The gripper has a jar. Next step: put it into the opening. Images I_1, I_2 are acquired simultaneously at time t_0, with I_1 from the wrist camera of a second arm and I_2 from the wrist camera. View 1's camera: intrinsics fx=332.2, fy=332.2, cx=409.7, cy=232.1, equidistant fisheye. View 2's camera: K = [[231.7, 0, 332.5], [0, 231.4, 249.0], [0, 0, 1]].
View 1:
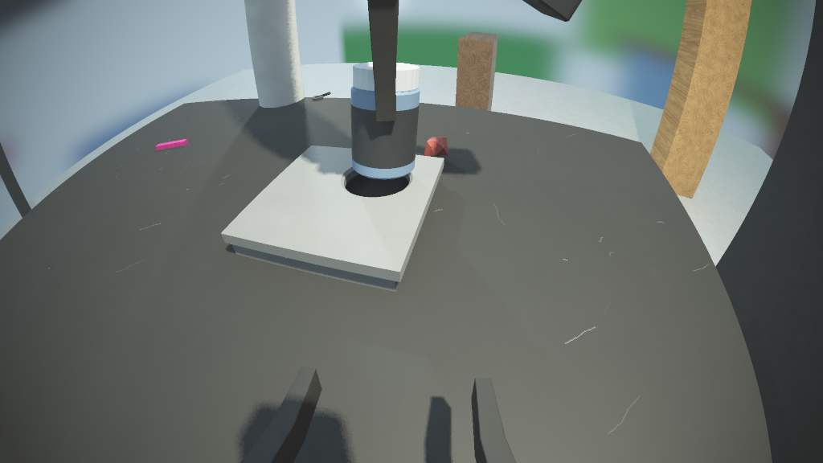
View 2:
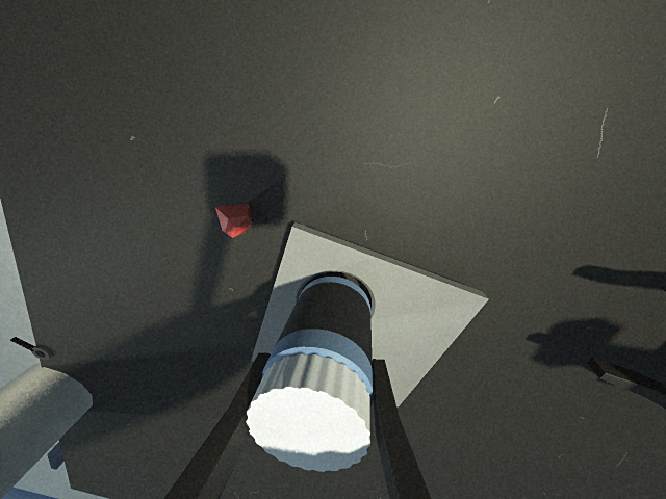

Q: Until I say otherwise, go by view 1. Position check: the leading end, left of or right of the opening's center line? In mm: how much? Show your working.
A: Leading end at x=383, y=166, opening at x=376, y=177
Gap along the axis ≈ 7.7 mm
Pushed straight in, it lands at x=383, y=176
Its miss has a component of 7.3 px right
Scale that way ≈ 1.48 px/mm
Offset = 7.3 / 1.48 = 4.9 mm
Answer: Right, 4.9 mm
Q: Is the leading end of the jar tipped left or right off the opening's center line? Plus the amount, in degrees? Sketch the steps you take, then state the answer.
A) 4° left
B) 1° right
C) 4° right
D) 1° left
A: Leading end at x=383, y=166
30 mm back along its center line: x=384, y=123
If it were straight, that would be at x=381, y=124
The difference has a component of 3.3 px right
At about 1.61 px/mm, that's 3.3 / 1.61 = 2.0 mm
Its rear end leans asin(2.0 / 30) = 4° that way, so its leading end points left
Answer: A
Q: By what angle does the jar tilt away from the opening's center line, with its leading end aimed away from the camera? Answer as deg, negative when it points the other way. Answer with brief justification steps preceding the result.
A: If it were straight, the jar would be seen about 62° from end-on
It's seen about 65° from end-on
Its rear end leans 65 - 62 = 3° away from the camera, so its leading end points towards the camera
Answer: -3
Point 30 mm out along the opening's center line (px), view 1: x=373, y=136
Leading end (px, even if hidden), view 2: x=334, y=306
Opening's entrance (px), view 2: x=335, y=305
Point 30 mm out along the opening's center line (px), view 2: x=331, y=343
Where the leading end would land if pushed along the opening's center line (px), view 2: x=335, y=298
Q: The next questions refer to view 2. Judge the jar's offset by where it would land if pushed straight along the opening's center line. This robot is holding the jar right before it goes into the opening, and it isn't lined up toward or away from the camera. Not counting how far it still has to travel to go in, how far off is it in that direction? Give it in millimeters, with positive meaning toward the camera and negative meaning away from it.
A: +4.9 mm
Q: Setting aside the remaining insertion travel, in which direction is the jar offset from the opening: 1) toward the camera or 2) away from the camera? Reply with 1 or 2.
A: 1
